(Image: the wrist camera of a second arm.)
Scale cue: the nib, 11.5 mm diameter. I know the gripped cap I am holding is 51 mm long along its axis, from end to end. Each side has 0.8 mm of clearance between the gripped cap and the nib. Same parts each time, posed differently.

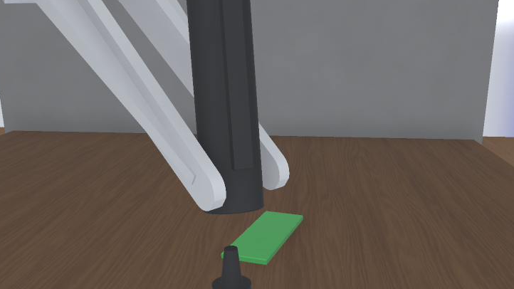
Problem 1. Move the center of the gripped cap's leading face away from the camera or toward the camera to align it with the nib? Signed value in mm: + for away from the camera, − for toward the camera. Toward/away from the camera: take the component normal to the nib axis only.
1.4
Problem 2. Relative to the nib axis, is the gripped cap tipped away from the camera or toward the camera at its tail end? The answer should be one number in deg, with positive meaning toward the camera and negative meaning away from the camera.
-11
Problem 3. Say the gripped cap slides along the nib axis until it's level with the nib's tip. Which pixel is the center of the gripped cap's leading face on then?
[234, 250]

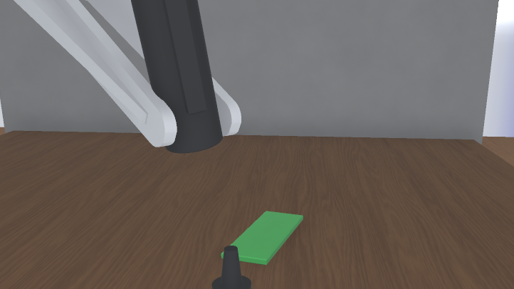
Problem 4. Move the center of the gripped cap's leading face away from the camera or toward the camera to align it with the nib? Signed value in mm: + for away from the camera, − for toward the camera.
-12.3
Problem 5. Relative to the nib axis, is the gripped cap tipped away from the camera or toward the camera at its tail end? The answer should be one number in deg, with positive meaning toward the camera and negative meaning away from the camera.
6
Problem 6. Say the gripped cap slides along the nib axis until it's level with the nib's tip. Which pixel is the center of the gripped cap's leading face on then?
[198, 231]

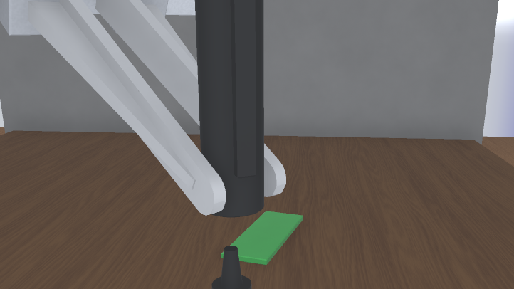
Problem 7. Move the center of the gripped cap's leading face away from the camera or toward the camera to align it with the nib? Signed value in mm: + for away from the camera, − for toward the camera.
1.3
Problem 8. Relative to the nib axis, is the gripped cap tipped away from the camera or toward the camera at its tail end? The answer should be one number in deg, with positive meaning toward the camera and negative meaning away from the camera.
0
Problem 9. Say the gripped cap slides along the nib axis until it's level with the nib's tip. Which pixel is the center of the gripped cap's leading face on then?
[234, 250]

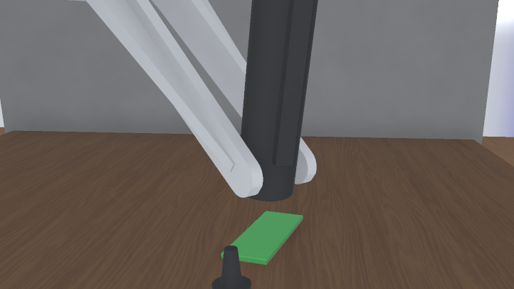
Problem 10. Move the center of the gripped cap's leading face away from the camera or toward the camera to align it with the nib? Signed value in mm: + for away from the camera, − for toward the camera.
-6.9
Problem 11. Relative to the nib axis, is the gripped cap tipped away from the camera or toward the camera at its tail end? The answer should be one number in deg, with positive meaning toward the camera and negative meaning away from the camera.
6
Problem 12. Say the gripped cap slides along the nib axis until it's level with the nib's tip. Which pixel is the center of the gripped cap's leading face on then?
[265, 236]

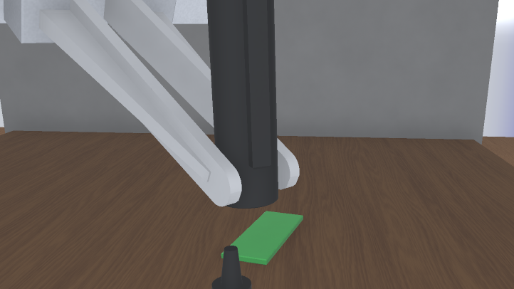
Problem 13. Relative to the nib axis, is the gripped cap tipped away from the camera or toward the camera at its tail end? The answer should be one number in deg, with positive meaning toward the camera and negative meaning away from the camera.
-1
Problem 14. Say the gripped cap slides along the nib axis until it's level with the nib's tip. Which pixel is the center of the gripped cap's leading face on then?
[249, 247]
